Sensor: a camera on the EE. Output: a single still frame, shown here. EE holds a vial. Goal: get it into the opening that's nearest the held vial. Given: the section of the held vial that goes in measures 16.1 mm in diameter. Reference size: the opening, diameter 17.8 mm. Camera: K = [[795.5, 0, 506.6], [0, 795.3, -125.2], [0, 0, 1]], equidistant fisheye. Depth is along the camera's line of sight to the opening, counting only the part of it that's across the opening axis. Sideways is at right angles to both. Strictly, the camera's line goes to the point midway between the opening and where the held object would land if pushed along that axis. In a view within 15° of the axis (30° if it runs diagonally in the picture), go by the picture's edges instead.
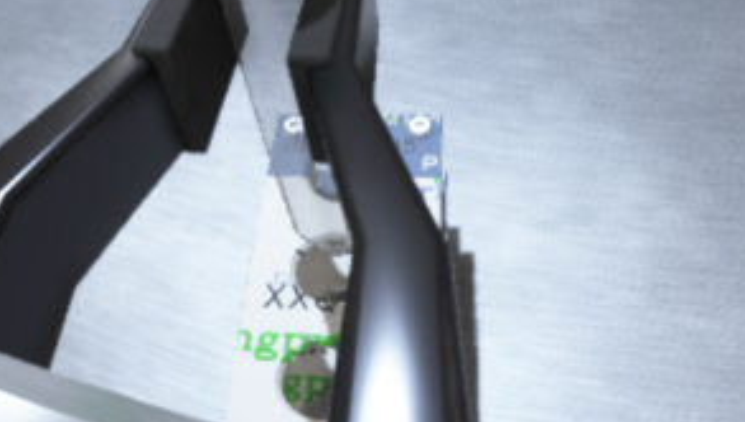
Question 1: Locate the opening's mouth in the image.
x=332, y=268
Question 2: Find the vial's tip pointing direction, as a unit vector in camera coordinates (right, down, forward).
[-0.01, 0.85, 0.53]
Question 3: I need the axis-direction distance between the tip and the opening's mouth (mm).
8.6 mm
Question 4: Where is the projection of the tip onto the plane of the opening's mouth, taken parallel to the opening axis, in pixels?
x=344, y=268
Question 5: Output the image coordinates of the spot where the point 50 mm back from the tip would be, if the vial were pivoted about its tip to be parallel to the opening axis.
x=296, y=96
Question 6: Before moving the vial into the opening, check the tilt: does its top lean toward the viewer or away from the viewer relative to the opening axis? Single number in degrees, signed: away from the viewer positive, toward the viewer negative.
-1
